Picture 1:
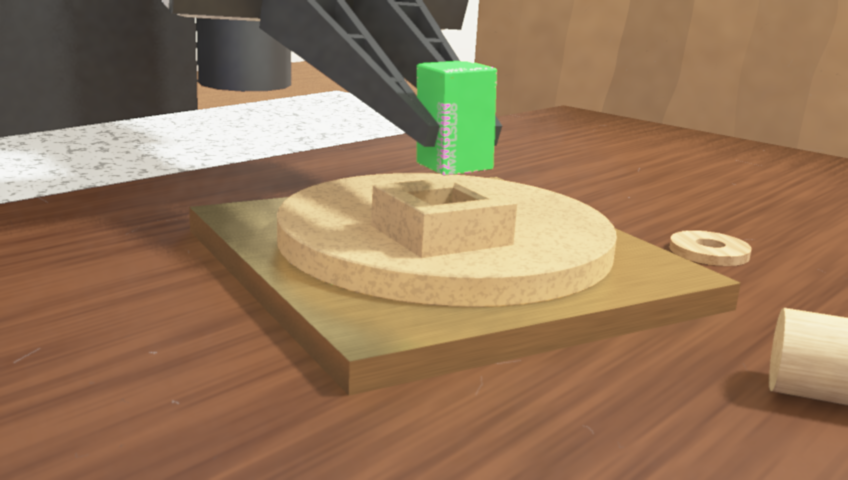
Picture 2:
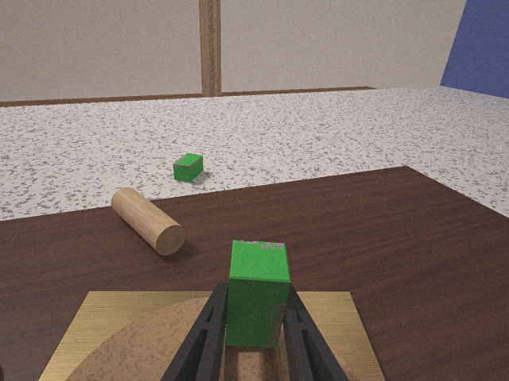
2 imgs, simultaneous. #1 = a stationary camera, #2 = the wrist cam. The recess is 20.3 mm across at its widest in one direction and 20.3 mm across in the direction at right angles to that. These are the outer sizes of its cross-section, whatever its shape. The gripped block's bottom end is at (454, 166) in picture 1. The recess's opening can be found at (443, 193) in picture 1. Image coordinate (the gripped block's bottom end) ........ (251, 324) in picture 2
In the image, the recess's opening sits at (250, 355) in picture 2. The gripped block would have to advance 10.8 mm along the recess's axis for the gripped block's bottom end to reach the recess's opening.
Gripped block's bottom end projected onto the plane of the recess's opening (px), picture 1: (452, 197)

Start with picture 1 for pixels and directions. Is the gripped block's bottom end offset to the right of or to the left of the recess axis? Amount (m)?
0.003 m right
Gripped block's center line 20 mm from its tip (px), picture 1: (455, 107)
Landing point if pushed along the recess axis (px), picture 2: (250, 342)
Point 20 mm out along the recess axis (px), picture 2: (253, 320)

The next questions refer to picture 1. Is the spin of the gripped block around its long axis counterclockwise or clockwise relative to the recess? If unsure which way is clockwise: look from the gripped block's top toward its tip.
Clockwise
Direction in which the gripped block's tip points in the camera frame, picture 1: [-0.01, 0.94, 0.33]
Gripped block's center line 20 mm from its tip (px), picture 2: (256, 287)

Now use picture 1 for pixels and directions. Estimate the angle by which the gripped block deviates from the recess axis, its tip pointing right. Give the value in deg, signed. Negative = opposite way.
2.6
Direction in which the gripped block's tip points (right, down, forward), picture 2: [-0.09, 0.87, 0.48]
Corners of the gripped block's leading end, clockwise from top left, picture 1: (418, 163), (463, 157), (490, 169), (443, 175)

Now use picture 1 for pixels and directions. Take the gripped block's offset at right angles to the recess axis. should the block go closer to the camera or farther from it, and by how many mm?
farther from the camera, 5 mm

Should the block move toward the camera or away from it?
away
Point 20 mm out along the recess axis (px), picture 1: (447, 136)

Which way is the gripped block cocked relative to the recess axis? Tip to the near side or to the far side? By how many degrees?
1.0 deg to the far side

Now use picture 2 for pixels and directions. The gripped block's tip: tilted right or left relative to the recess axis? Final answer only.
Left

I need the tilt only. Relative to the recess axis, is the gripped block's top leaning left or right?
Right

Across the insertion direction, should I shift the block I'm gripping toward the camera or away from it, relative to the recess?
I should shift it toward the camera.

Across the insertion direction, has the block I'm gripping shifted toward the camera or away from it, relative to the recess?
It has shifted away from the camera.
